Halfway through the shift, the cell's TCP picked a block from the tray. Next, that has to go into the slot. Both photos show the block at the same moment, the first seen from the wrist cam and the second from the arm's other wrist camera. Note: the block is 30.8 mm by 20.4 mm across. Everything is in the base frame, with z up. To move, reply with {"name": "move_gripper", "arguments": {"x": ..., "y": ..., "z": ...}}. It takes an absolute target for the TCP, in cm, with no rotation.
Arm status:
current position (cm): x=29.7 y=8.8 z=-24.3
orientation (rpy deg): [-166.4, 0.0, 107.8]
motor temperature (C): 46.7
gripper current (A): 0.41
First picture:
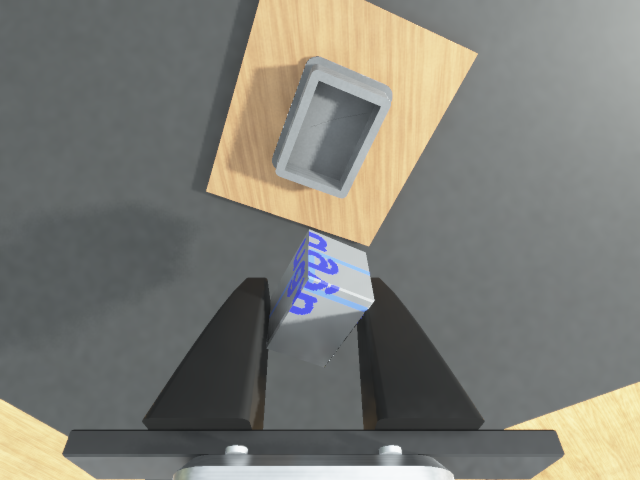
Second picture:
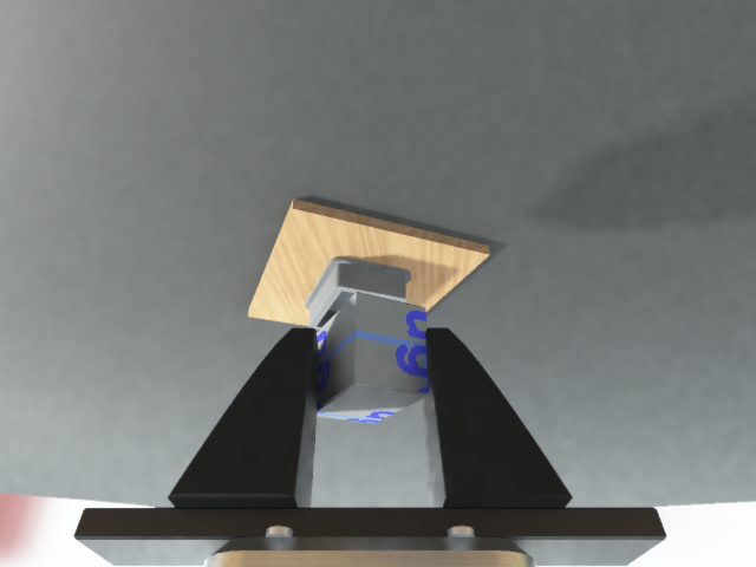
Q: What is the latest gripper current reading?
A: 0.41 A
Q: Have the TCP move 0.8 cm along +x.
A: {"name": "move_gripper", "arguments": {"x": 30.5, "y": 8.8, "z": -24.3}}
